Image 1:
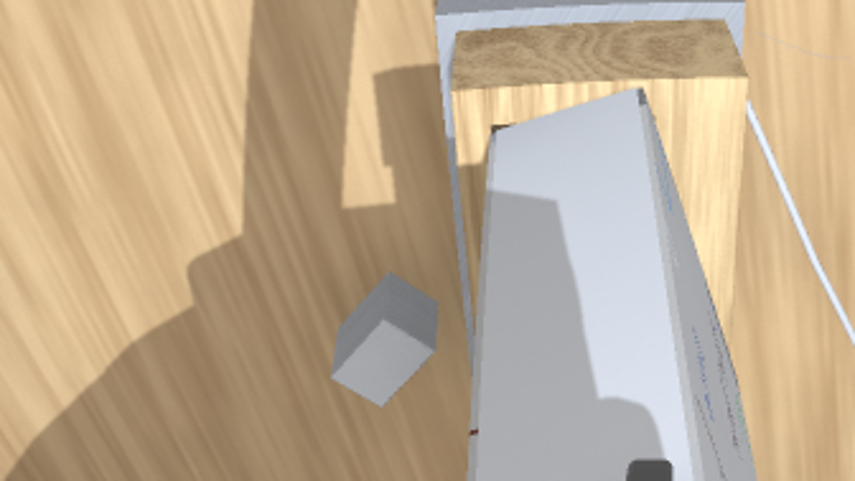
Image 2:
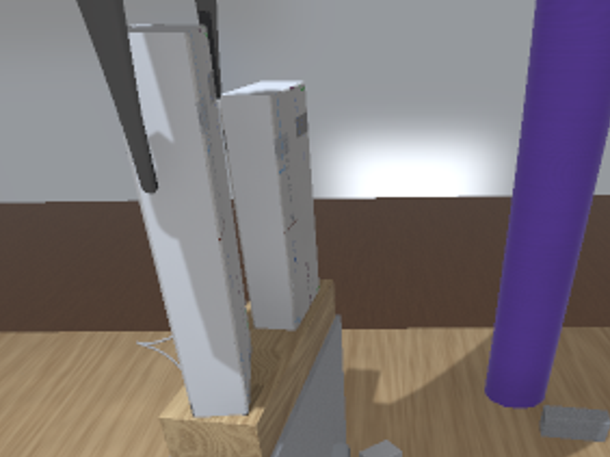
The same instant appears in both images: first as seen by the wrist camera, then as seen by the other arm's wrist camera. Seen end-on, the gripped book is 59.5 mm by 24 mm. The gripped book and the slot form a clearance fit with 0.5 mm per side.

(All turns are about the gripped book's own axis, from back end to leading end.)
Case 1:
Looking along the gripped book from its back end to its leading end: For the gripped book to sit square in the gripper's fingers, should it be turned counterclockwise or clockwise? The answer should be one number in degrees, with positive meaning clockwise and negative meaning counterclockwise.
15.6

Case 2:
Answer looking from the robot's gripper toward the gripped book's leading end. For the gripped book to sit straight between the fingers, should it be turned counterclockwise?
No

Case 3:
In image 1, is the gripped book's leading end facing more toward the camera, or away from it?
Away

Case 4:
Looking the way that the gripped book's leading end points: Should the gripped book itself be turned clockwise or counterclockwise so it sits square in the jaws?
Clockwise

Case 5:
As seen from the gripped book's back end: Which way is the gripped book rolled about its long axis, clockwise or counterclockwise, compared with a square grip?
Counterclockwise
